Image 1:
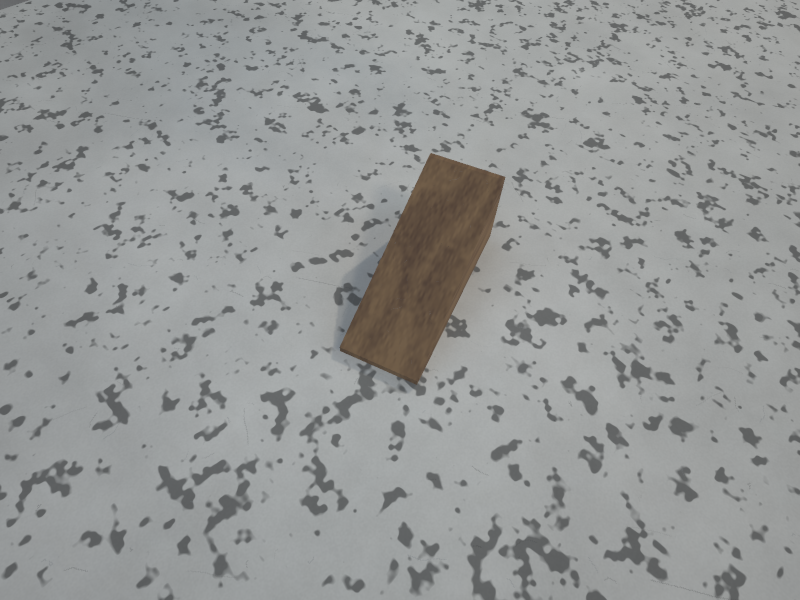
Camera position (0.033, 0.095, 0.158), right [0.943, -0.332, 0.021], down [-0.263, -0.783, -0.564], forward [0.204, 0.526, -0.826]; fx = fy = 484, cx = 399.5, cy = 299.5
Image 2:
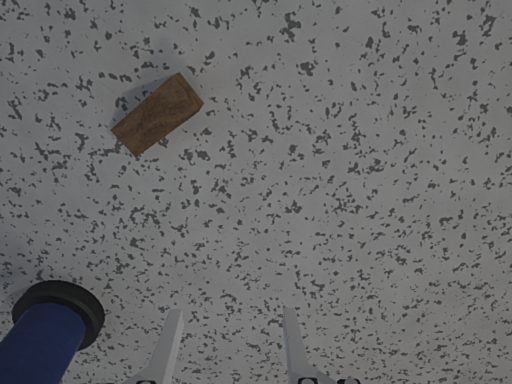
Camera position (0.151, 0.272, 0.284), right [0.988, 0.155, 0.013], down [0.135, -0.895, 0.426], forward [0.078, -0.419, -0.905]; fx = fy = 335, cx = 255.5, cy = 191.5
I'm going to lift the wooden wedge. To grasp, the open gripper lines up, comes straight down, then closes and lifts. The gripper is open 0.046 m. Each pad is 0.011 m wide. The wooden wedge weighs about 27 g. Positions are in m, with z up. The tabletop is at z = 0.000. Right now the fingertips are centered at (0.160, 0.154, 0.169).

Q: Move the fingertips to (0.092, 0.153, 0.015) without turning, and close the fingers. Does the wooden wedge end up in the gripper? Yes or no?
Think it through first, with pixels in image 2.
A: Open fingertips: (136, 173) and (189, 173)
Their height above the table: 0.015 m
Way in: clear.
Between the pads: nothing. They close 0.024 m to the side of it.
Answer: No
